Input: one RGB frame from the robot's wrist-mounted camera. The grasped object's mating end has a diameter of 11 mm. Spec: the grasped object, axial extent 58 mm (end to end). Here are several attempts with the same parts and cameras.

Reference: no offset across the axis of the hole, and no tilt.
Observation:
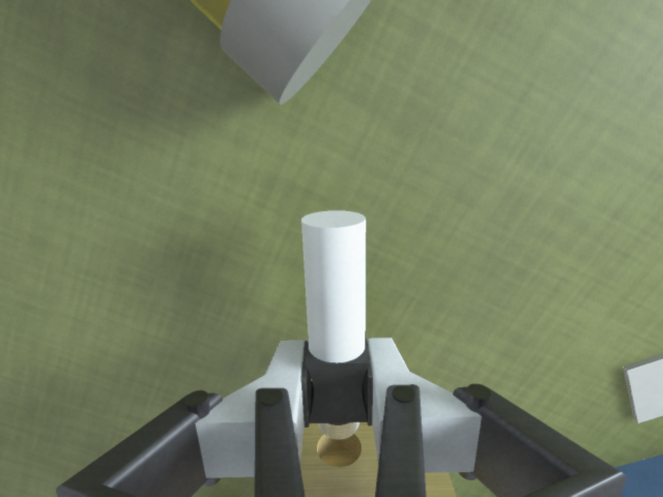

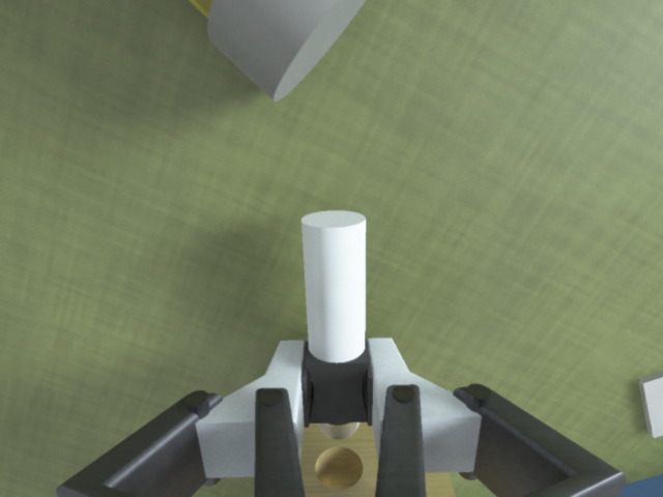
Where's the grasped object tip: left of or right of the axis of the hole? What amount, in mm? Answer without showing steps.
0 mm
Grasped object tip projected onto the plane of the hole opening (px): (339, 446)

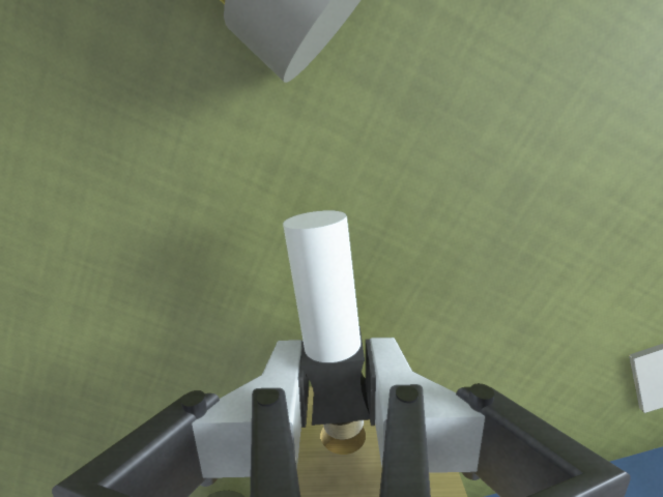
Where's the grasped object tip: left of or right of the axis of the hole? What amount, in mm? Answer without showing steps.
0 mm
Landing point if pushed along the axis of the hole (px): (343, 435)

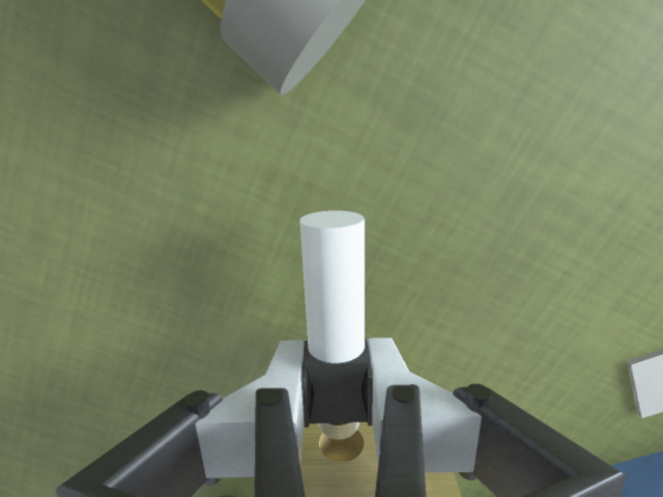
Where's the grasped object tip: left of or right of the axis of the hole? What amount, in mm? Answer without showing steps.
1 mm left
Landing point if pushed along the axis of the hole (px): (339, 441)

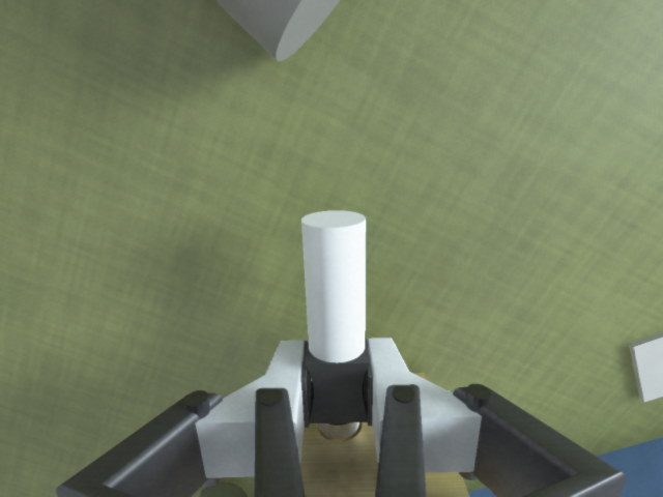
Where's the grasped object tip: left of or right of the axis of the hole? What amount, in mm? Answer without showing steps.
0 mm
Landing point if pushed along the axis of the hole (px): (338, 424)

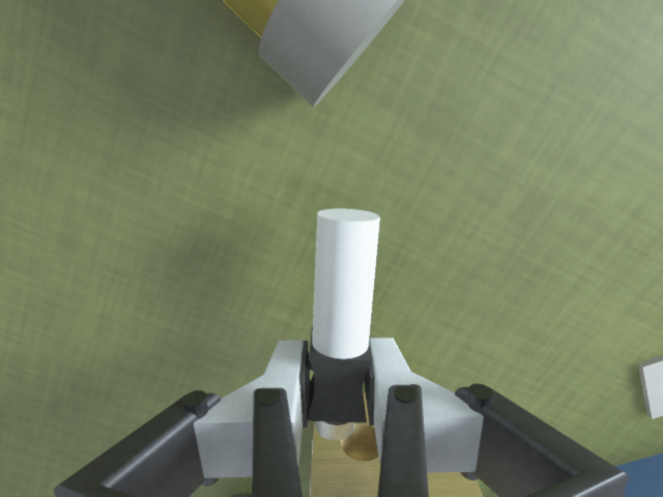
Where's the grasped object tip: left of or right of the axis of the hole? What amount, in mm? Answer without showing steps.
8 mm left
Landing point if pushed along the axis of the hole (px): (335, 451)

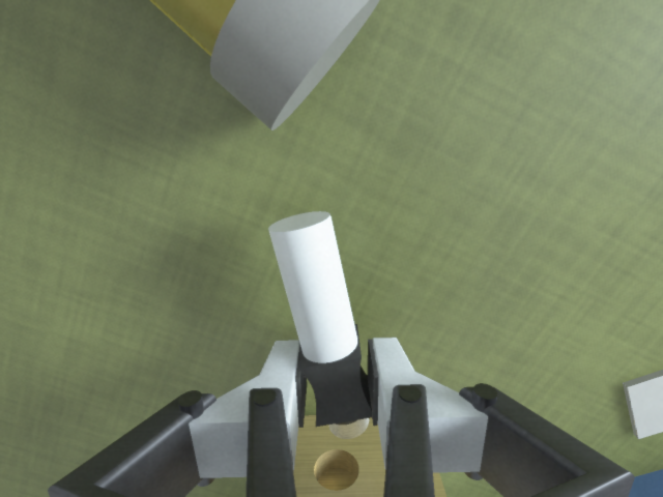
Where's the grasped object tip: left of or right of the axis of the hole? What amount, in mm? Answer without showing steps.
4 mm right
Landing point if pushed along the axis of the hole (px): (350, 460)

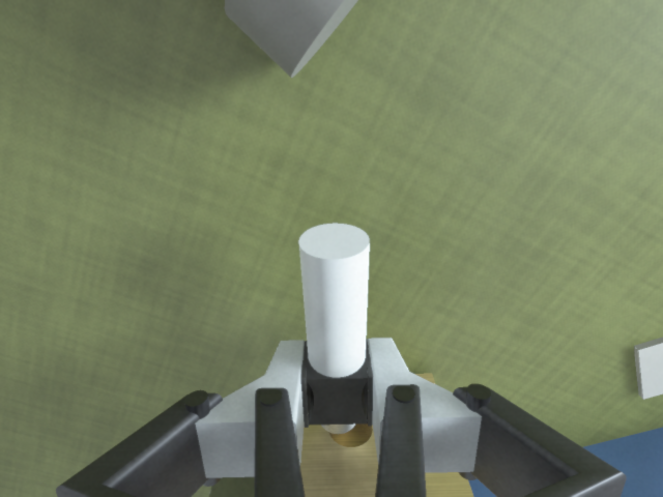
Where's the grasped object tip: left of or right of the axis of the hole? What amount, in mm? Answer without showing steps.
3 mm left
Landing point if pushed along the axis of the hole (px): (338, 424)
